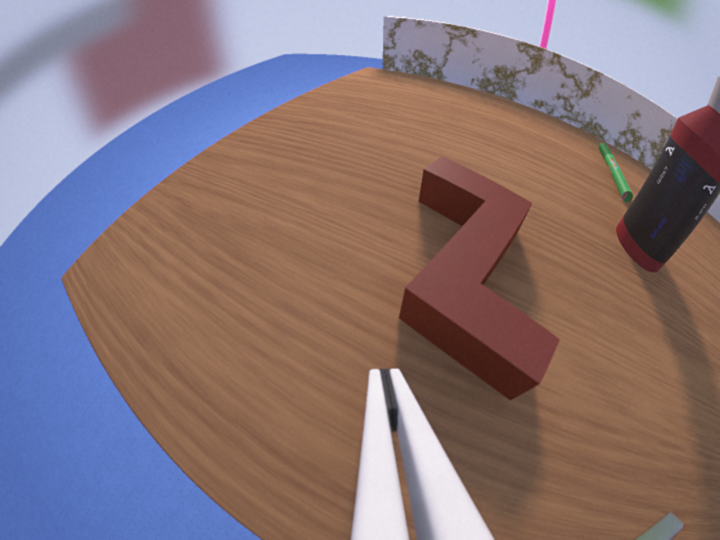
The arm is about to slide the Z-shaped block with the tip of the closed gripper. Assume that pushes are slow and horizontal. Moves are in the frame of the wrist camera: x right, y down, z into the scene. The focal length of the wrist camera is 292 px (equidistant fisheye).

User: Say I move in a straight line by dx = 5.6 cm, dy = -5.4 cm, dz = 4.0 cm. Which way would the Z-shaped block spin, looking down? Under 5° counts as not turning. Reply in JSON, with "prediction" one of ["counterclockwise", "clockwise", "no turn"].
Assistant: {"prediction": "no turn"}
